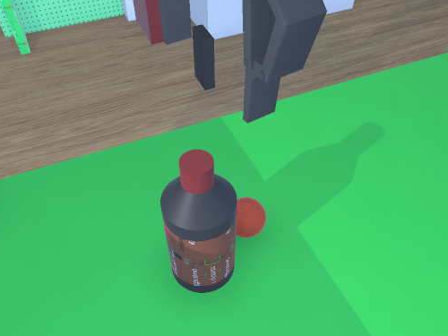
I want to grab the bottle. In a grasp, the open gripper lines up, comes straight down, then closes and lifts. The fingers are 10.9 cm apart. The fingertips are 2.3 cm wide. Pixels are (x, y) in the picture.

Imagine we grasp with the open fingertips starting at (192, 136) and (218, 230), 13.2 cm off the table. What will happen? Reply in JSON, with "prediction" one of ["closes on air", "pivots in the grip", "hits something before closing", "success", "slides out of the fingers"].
{"prediction": "success"}
